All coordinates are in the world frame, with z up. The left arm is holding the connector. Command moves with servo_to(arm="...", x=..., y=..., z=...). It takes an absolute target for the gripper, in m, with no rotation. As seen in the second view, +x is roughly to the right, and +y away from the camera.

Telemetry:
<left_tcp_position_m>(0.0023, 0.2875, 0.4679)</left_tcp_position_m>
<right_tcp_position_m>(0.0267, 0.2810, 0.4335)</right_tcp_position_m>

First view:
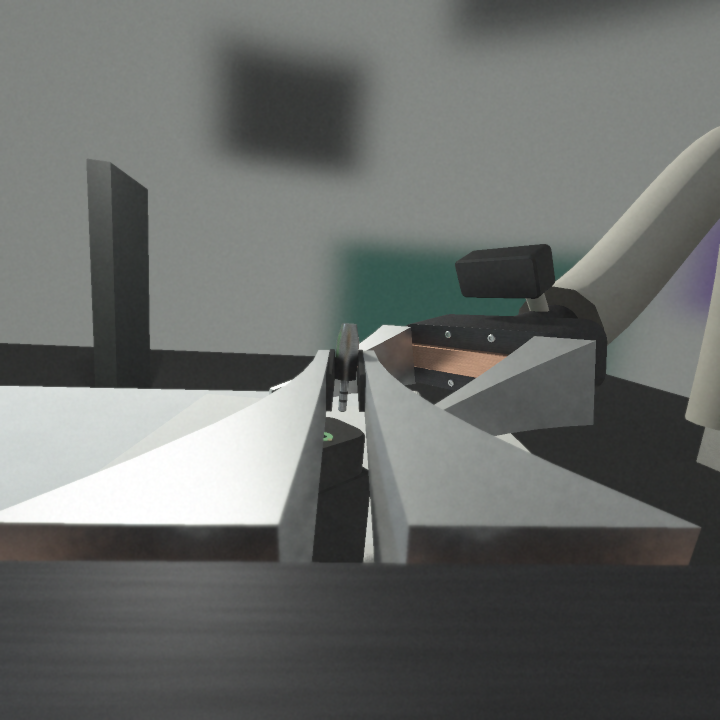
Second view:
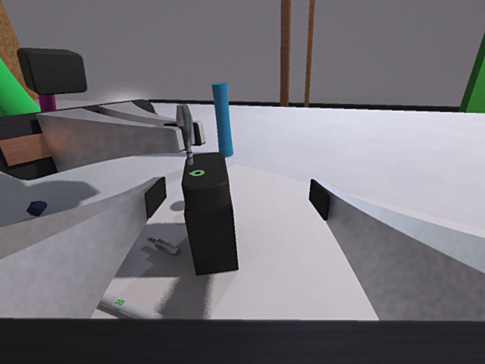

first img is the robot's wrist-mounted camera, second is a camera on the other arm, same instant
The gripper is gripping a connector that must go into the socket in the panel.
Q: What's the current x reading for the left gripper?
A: 0.0023

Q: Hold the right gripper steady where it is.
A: servo_to(arm="right", x=0.0267, y=0.2810, z=0.4335)
